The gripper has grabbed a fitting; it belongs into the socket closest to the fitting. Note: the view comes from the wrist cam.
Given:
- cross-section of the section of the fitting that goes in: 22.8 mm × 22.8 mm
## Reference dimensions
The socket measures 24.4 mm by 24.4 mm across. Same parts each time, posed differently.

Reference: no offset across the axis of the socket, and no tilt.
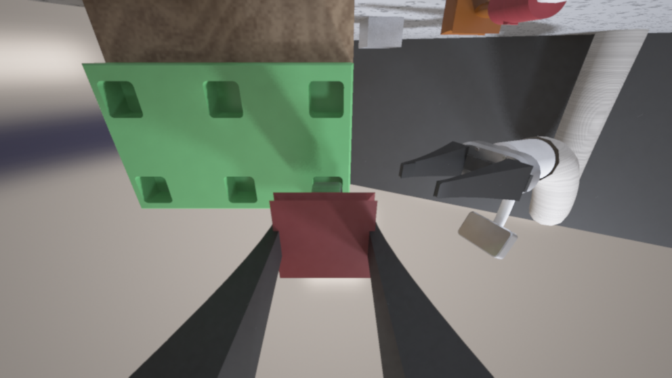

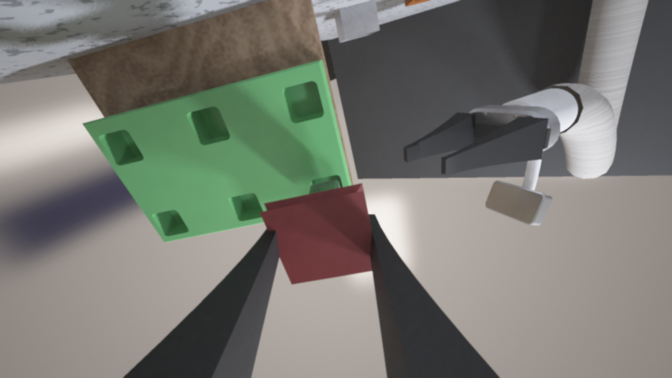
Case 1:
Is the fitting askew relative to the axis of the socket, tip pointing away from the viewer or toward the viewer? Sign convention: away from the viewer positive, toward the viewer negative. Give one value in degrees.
0
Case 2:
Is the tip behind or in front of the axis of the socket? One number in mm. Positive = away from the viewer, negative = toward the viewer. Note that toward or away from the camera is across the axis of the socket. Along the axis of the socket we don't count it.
0.3
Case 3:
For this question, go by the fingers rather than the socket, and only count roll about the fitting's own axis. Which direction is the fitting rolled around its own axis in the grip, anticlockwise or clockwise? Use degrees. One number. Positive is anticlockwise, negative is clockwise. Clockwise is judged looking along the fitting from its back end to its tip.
13
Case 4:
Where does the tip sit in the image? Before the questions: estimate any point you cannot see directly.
(327, 194)
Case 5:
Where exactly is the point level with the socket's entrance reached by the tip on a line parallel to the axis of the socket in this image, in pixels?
(327, 190)
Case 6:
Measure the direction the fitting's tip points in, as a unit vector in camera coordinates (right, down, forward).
[0.01, -0.46, 0.89]

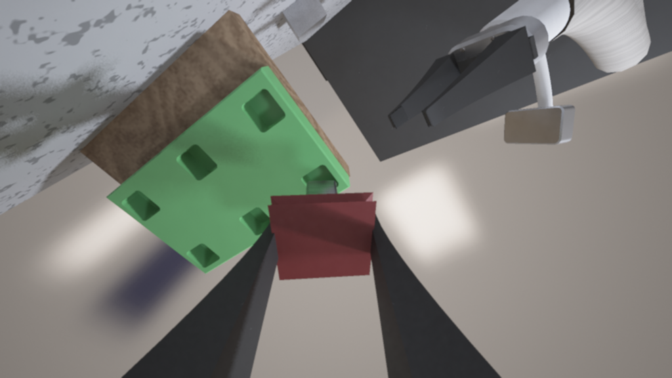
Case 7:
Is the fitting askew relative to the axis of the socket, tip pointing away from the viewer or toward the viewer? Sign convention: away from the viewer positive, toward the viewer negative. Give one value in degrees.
-1
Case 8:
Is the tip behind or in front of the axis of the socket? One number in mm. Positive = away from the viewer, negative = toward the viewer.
1.5
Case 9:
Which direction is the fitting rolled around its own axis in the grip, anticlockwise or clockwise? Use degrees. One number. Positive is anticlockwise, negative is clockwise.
0
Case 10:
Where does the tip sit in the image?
(321, 192)
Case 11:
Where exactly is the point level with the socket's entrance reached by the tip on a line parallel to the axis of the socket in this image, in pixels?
(322, 183)
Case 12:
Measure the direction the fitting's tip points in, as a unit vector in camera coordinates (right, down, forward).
[-0.07, -0.50, 0.87]

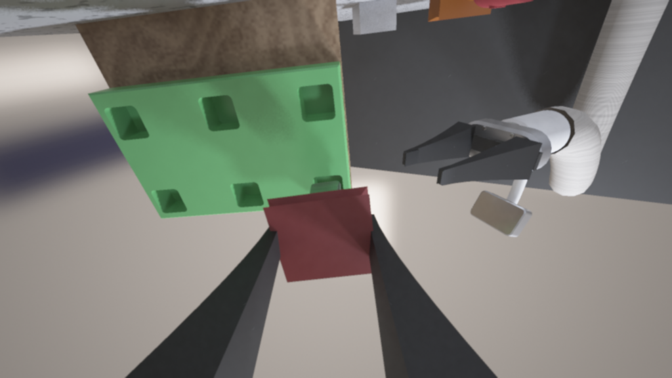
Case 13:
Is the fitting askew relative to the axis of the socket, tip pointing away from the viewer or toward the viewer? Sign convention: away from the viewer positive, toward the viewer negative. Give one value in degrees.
4
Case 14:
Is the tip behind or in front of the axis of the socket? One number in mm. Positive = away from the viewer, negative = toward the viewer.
-2.8
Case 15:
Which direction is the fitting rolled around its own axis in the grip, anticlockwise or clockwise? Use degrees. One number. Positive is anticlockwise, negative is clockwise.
8
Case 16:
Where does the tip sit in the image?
(327, 194)
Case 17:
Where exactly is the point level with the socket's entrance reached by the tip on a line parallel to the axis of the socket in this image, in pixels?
(328, 185)
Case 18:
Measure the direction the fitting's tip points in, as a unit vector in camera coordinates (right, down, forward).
[0.00, -0.46, 0.89]

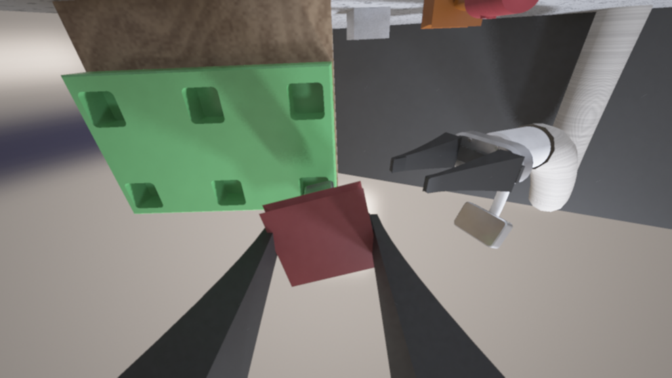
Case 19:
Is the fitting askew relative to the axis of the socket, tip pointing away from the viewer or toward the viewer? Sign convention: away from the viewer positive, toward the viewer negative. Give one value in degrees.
4
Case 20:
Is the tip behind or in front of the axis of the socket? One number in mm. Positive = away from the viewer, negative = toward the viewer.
-1.3
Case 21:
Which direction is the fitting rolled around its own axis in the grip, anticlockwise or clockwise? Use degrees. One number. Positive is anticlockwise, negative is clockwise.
14
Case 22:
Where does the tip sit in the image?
(321, 195)
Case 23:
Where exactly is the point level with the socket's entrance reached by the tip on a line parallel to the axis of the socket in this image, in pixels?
(322, 189)
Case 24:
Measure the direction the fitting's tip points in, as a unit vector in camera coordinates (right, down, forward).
[-0.07, -0.44, 0.89]

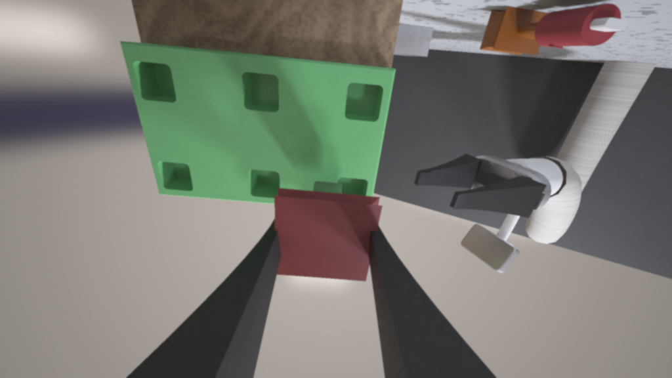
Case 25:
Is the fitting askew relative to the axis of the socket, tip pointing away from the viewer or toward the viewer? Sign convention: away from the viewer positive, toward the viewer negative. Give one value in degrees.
0
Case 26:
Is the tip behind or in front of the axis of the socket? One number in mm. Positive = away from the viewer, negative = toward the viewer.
-1.6
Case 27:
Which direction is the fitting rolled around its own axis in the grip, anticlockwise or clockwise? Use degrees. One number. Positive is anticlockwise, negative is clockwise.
-6
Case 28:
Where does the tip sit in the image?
(327, 194)
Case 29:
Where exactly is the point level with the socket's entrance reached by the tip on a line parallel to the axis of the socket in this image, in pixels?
(327, 190)
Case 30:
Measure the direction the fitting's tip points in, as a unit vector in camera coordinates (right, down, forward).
[0.00, -0.46, 0.89]

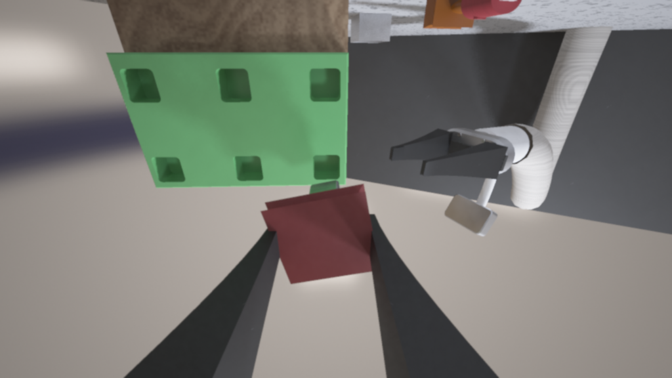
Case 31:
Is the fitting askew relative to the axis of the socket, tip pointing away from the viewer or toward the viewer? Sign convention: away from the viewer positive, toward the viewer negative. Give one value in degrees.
0
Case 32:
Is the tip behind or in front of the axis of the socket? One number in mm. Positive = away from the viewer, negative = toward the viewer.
6.3
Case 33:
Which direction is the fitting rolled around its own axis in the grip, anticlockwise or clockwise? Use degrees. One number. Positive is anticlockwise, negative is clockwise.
12
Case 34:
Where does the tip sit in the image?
(327, 194)
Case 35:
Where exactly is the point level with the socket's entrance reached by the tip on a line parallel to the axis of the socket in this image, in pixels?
(326, 173)
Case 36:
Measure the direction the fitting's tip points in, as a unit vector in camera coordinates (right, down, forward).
[0.00, -0.46, 0.89]

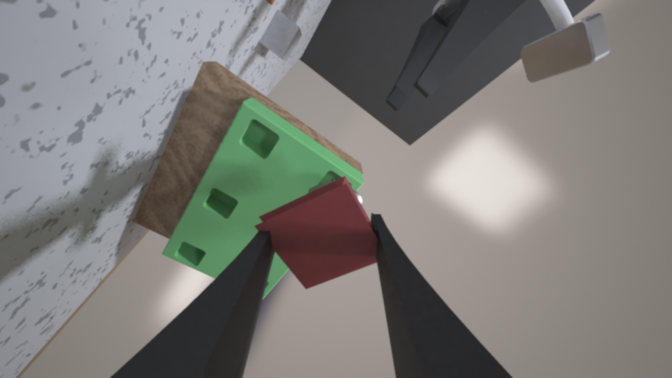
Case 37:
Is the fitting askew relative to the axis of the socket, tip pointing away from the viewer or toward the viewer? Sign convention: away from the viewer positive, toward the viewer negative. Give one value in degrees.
0
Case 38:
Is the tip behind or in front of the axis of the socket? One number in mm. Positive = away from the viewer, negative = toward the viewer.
-1.0
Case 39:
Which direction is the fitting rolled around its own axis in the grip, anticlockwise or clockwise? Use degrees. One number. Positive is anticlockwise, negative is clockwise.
28
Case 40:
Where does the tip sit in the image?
(326, 194)
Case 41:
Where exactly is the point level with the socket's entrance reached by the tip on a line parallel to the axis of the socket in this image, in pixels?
(327, 186)
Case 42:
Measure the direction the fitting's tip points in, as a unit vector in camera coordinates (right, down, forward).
[0.00, -0.46, 0.89]
